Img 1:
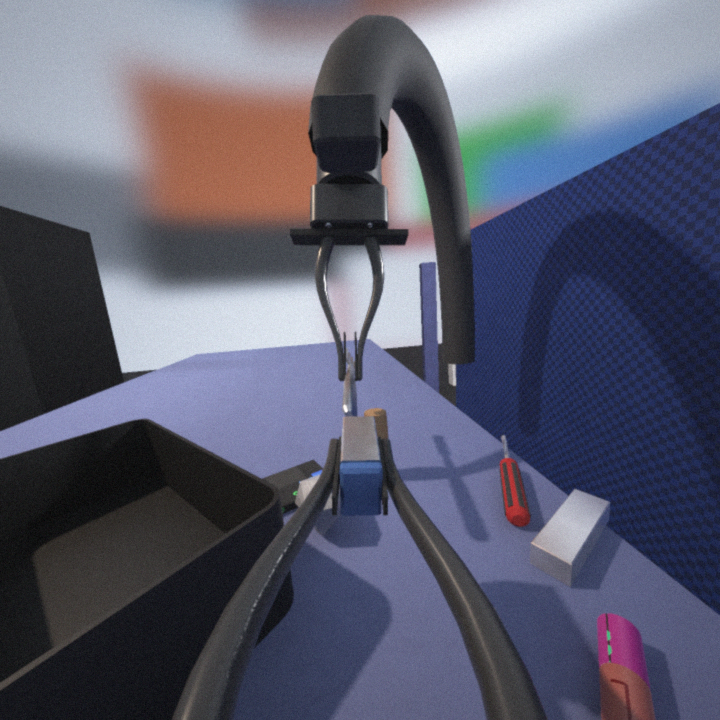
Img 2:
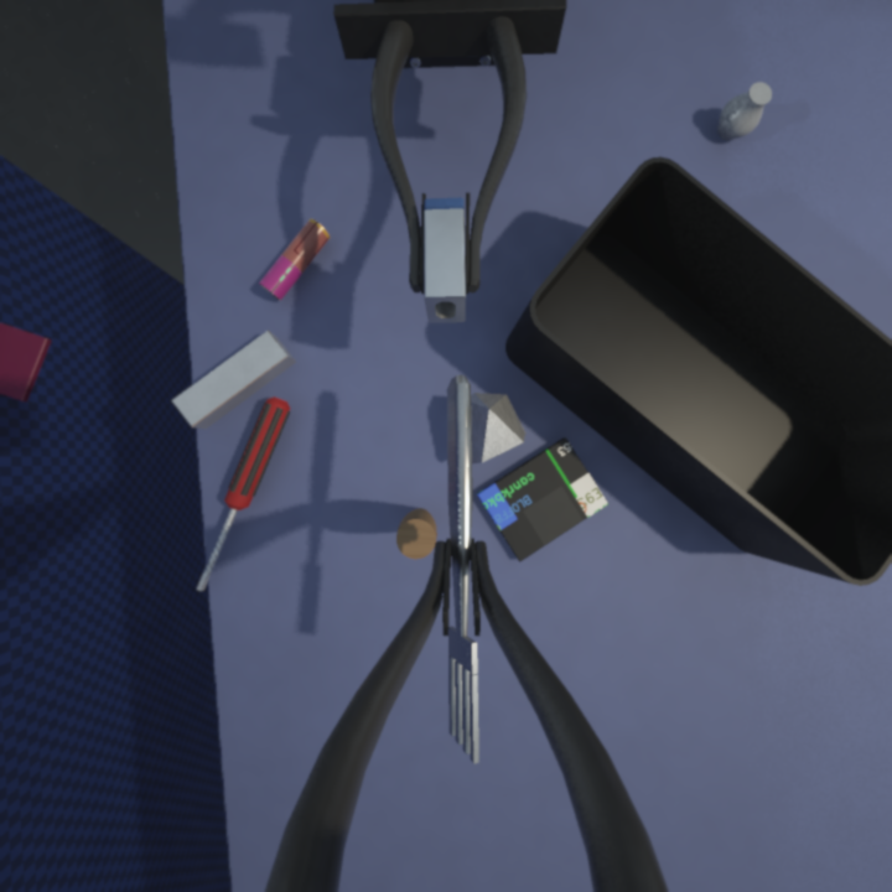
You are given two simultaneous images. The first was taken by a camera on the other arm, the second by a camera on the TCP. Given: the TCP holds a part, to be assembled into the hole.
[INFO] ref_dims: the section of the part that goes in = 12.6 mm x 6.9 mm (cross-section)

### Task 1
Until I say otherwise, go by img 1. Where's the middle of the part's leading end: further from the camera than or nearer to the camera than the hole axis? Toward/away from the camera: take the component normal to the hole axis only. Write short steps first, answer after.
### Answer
Img 1: leading end at [349, 416], hole at [358, 435]
Img 2: leading end at [458, 377], hole at [445, 310]
Let g be the gap along the axis, d the offset away from img 1's camera, and s the offset to the right in img 1
s ≈ -4.8 mm
In img 1 it looks 11.1 mm out along the axis: 0.51 g - 0.86 d - 0.03 s = 11.1
In img 2 it looks 25.5 mm out along the axis: 0.89 g + 0.46 d + 0.01 s = 25.5
Solving: g = 27.0 mm, d = 3.3 mm
Answer: Further
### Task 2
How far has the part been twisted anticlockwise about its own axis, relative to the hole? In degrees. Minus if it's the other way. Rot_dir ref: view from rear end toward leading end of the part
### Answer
-28
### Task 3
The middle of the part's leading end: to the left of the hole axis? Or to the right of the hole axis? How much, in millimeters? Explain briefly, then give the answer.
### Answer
Leading end at [349, 416], hole at [358, 435]
Gap along the axis ≈ 27.1 mm
Pushed straight in, it lands at [349, 441]
Its miss has a component of 9.5 px to the left
Scale that way ≈ 1.98 px/mm
Offset = 9.5 / 1.98 = 4.8 mm
Answer: 4.8 mm left
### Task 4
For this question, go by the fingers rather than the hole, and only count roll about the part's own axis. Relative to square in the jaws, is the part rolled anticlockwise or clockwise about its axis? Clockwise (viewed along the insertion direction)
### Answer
Clockwise
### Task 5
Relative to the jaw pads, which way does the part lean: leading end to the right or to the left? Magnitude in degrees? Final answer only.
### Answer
0°
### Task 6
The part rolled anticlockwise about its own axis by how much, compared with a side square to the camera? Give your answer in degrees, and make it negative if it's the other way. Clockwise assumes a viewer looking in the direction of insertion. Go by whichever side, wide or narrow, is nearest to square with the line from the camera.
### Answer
-29
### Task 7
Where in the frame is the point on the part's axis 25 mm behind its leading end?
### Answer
[350, 399]
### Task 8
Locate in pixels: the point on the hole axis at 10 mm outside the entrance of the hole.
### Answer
[358, 425]
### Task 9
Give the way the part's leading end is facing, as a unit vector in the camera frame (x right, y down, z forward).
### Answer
[0.03, 0.28, -0.96]
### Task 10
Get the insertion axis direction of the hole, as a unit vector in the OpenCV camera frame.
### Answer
[0.03, 0.28, -0.96]
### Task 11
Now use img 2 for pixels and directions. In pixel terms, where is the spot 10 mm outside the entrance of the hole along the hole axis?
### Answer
[445, 334]
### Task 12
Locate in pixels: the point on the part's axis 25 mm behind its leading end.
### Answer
[459, 439]
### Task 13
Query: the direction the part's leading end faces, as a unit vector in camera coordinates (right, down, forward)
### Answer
[-0.01, -0.99, 0.13]
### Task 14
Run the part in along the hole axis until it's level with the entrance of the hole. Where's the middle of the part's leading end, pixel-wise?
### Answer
[457, 314]
